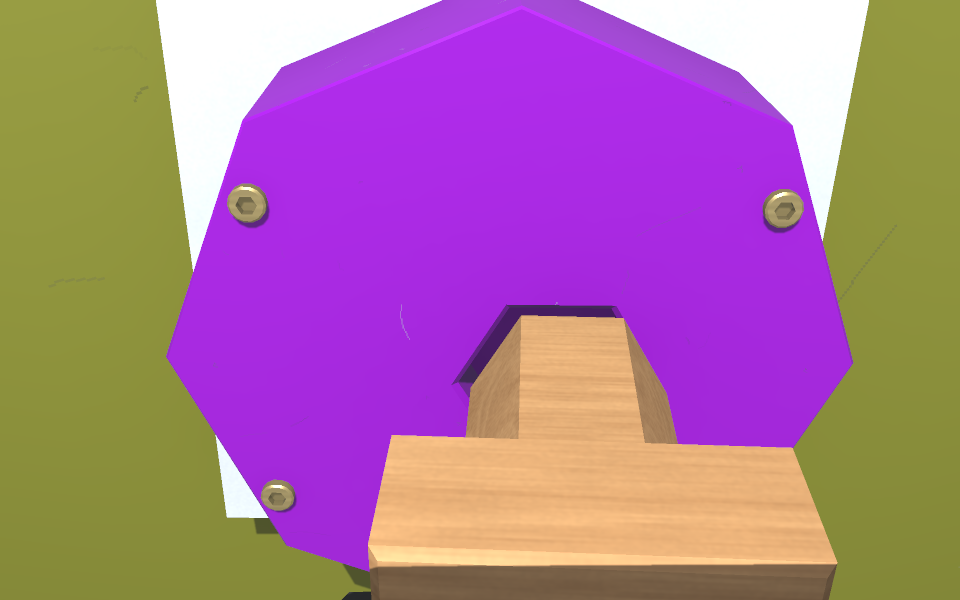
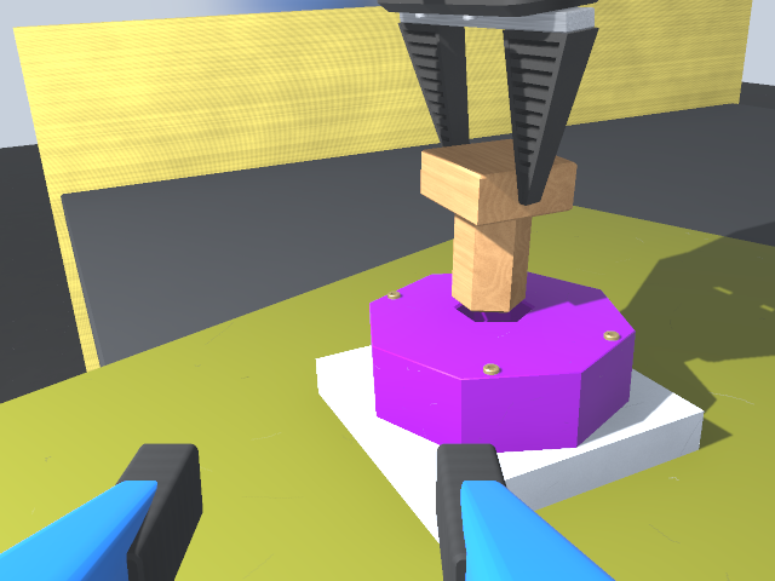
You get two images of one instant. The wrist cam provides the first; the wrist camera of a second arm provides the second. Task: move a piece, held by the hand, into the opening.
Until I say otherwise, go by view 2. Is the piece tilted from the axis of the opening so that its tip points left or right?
Left

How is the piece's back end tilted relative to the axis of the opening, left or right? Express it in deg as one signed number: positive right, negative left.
+3

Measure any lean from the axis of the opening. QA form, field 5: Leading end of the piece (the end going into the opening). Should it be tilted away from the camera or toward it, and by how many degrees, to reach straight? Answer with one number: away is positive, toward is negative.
-2°

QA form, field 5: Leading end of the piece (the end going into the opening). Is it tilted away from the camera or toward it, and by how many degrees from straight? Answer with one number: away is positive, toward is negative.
2°

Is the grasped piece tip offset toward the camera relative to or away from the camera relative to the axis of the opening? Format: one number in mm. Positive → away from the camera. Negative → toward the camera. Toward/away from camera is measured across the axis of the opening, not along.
0
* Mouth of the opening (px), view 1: (556, 386)
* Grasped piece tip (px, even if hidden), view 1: (568, 386)
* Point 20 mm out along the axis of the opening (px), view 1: (567, 460)
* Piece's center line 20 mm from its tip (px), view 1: (572, 464)
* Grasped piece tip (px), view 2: (488, 299)
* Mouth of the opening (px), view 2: (494, 307)
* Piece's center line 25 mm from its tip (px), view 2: (491, 244)
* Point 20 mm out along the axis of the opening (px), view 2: (494, 262)
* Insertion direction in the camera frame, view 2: [0.04, 0.92, 0.38]
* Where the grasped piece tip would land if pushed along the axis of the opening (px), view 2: (488, 306)
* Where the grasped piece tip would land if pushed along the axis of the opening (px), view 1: (566, 375)

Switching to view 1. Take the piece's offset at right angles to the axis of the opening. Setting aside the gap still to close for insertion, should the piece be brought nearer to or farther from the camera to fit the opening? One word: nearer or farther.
farther

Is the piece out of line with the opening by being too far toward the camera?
Yes

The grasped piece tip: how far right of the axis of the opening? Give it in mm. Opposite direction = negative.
+2

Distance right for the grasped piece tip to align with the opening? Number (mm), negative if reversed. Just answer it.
-2
